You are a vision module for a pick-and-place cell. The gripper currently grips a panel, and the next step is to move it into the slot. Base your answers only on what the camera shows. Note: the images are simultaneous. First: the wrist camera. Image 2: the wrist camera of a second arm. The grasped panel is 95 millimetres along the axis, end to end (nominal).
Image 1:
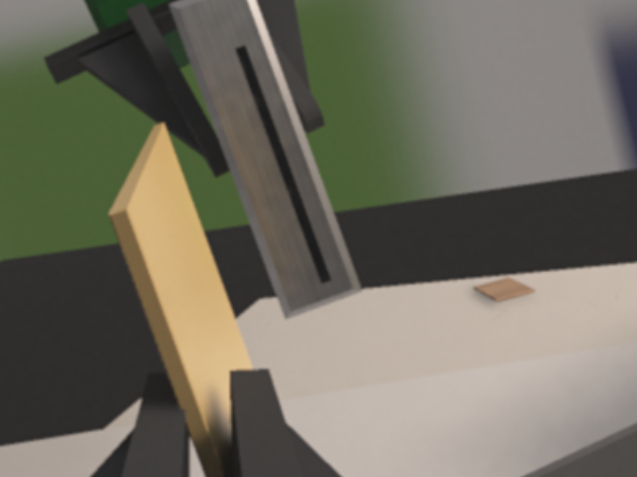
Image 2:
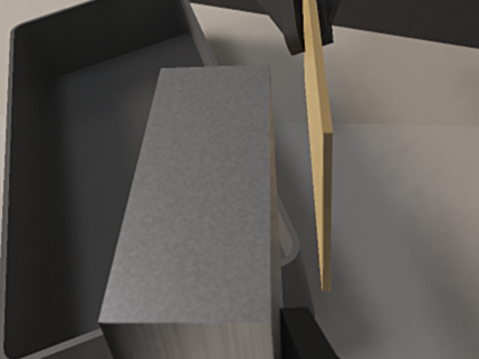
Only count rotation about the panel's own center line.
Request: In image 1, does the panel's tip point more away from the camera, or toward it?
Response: Away
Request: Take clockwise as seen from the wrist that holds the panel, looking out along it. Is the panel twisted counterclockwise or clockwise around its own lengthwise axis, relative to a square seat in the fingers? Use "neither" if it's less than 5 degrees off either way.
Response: Counterclockwise
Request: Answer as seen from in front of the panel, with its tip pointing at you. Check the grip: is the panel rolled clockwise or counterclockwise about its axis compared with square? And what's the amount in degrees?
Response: Clockwise, 18 degrees
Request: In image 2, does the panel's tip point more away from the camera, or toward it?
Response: Toward
